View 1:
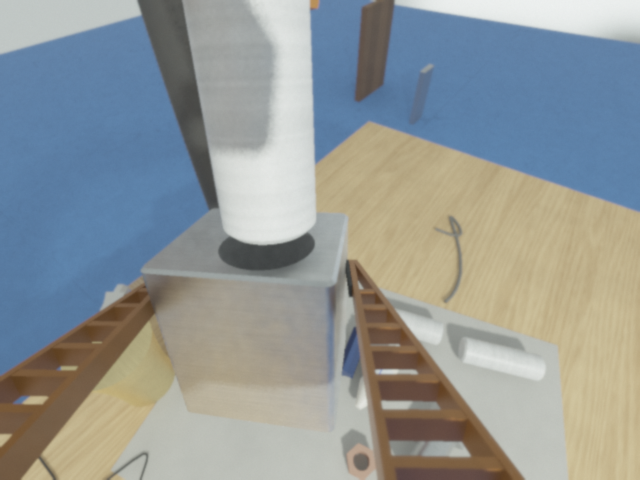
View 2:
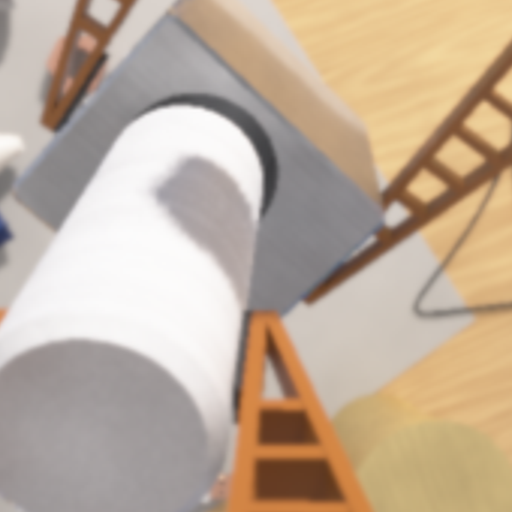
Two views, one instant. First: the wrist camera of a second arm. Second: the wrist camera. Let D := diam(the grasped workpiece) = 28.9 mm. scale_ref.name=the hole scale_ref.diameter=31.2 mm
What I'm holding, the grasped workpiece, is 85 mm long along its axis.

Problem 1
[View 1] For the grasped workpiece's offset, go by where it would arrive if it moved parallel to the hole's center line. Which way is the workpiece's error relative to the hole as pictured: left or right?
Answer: Right
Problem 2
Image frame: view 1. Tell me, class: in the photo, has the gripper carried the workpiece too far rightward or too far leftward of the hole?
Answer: It has carried it too far rightward.
